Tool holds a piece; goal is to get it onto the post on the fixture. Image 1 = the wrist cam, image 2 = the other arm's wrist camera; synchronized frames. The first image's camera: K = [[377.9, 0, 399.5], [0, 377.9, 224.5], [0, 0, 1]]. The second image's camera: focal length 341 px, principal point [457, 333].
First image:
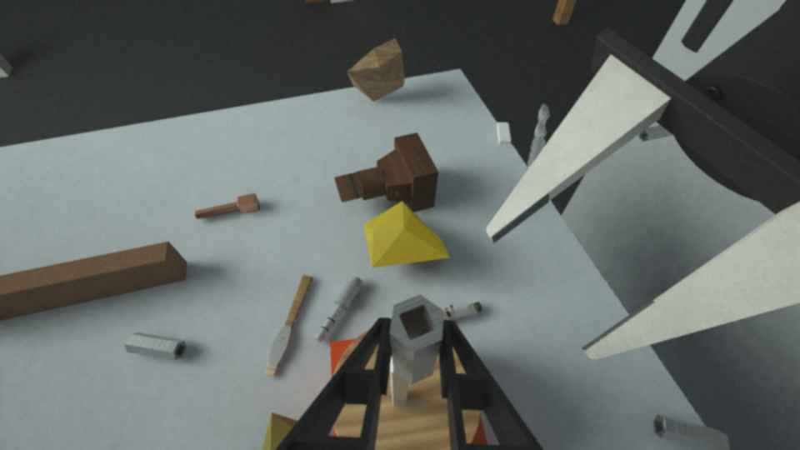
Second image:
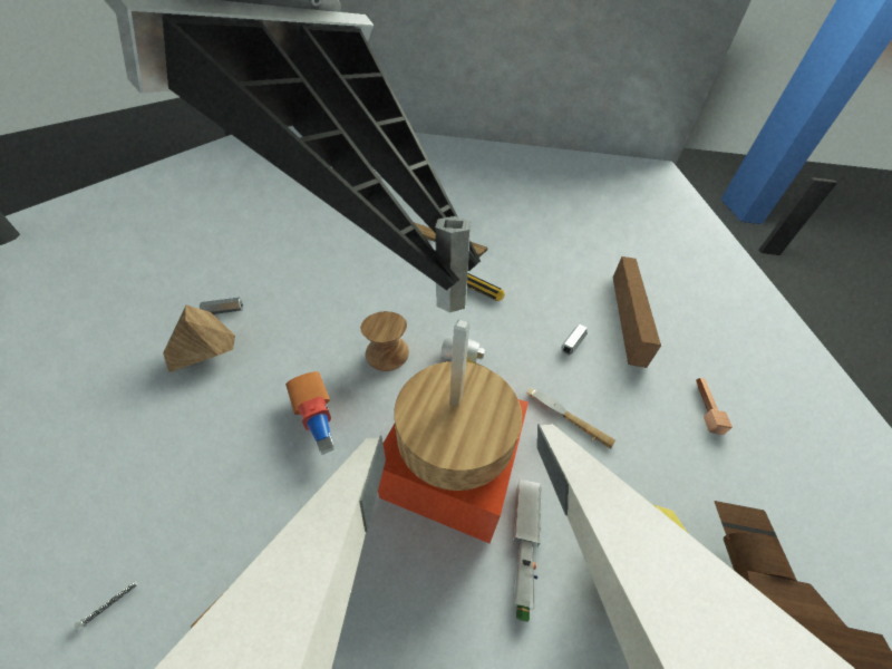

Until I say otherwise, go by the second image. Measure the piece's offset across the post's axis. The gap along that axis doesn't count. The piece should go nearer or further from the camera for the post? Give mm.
Further, 2 mm.

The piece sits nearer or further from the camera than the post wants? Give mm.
Nearer, 2 mm.

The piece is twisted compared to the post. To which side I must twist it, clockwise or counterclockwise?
Clockwise

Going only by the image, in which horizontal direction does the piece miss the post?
Leftward
